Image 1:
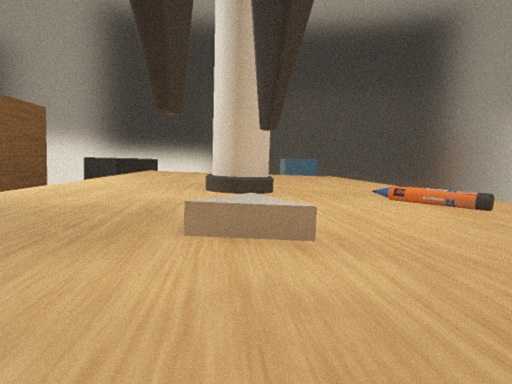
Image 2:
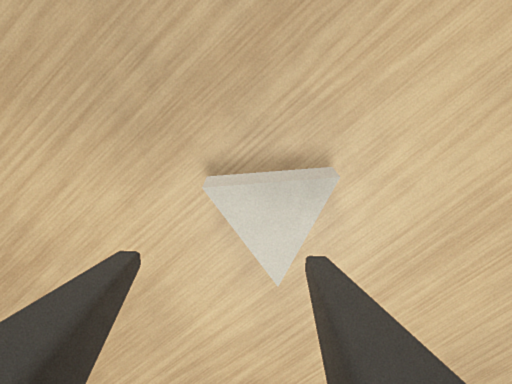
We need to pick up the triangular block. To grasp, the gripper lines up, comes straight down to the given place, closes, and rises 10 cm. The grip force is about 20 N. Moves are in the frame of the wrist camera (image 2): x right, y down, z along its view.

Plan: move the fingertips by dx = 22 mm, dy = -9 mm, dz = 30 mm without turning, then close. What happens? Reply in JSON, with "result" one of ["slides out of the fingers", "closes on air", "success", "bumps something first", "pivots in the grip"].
{"result": "closes on air"}

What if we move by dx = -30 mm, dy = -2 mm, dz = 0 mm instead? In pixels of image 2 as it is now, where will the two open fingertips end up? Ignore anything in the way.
(62, 253) and (227, 257)
